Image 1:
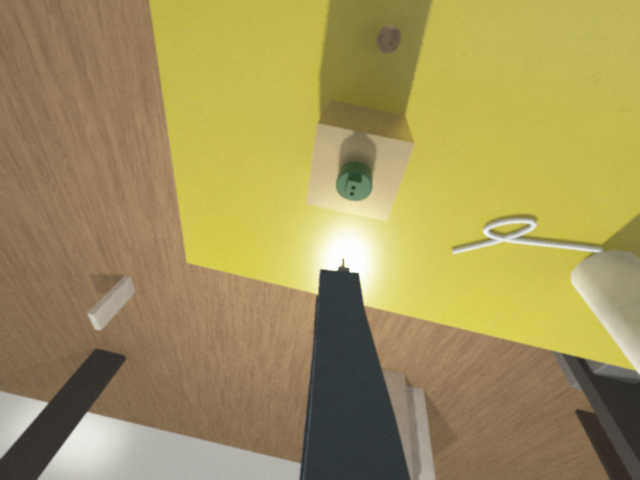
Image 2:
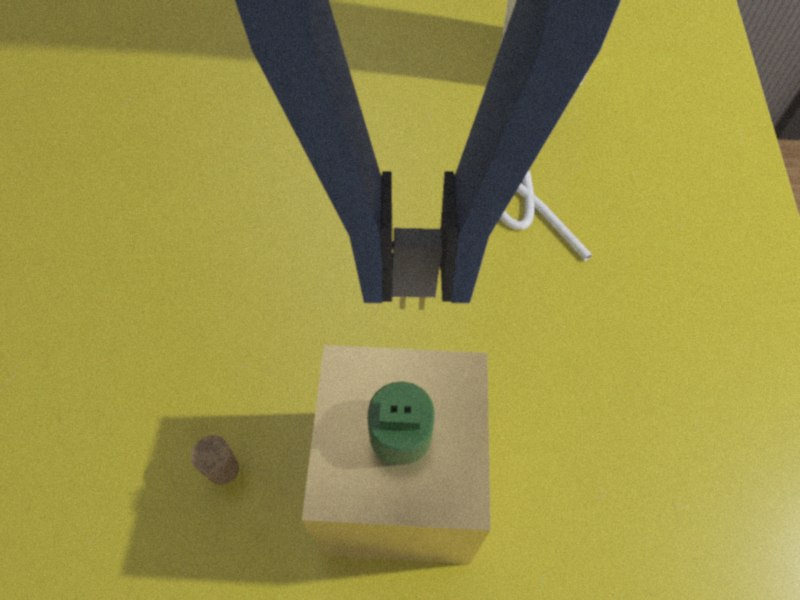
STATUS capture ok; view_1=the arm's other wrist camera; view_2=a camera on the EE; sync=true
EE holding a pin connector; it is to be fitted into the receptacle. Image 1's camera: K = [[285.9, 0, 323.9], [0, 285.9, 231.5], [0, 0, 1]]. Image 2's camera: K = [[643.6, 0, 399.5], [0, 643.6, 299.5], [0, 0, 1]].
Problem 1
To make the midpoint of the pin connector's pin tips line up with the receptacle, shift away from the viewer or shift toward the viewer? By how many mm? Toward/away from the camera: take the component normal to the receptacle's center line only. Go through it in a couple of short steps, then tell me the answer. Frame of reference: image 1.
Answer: Image 1: tip at (342, 262), receptacle at (352, 190)
Image 2: tip at (411, 307), receptacle at (400, 409)
Let g be the gap along the axis, d the offset away from image 1's camera, and s the offset to the right in image 1
s ≈ -0.5 mm
In image 1 it looks 38.0 mm out along the axis: 0.47 g + 0.88 d = 38.0
In image 2 it looks 3.0 mm across the axis (right is positive): 1.0 d - 0.05 s = 3.0
Solving: g = 75.3 mm, d = 3.0 mm
=> Toward, 3.0 mm
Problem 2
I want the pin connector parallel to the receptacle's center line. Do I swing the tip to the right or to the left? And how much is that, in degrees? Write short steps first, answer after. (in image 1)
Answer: Tip at (342, 262)
10 mm back along its center line: (342, 276)
If it were straight, that would be at (340, 275)
The difference has a component of 1.8 px to the right
At about 1.98 px/mm, that's 1.8 / 1.98 = 0.9 mm
Its tail end leans asin(0.9 / 10) = 5° that way, so its tip points to the left
=> Right, 5°
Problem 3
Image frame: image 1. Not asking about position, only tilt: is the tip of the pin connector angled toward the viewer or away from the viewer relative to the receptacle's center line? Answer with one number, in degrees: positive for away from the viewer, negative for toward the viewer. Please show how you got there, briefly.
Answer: If it were straight, the pin connector would be seen about 42° from end-on
It's seen about 45° from end-on
Its tail end leans 45 - 42 = 3° away from the viewer, so its tip points toward the viewer
=> -3
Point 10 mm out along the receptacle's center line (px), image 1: (351, 197)
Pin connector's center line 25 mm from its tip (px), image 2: (417, 246)
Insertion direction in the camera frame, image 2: [0.00, 0.51, 0.86]
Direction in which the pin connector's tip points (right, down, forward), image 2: [-0.04, 0.59, 0.81]
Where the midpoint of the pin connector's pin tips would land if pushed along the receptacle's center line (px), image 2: (408, 410)
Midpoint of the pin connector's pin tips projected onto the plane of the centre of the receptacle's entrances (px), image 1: (351, 194)
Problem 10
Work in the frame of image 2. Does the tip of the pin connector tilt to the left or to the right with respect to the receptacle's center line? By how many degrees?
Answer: Left, 2°
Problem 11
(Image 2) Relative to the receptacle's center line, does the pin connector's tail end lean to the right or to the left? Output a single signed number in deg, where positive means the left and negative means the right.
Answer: -2
